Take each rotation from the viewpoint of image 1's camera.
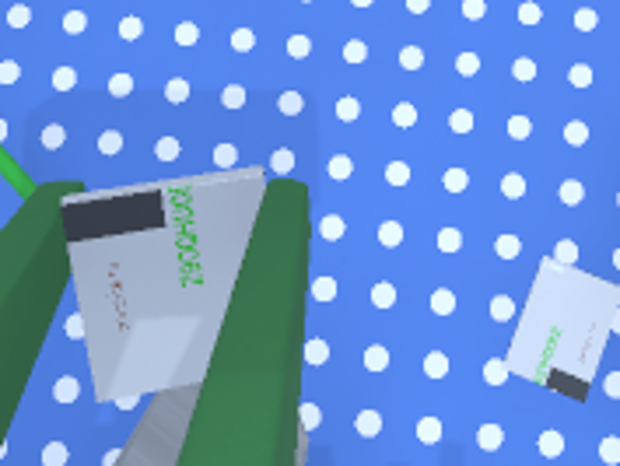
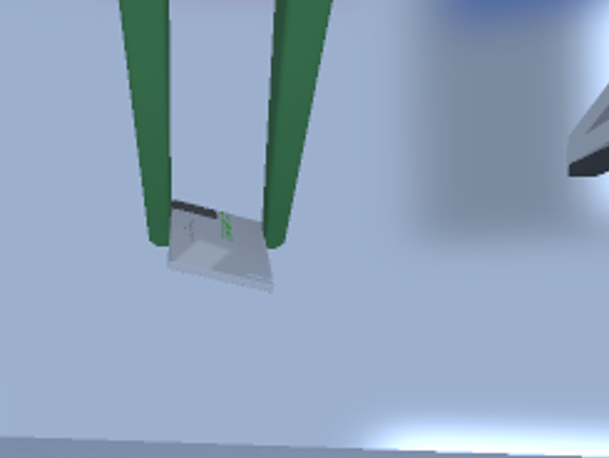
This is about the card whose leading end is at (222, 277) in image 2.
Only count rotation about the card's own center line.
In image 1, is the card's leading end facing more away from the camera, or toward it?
away

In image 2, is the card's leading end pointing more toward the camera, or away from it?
toward

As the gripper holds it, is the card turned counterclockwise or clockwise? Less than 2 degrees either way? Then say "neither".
counterclockwise

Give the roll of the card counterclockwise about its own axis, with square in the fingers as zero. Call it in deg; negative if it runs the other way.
+14
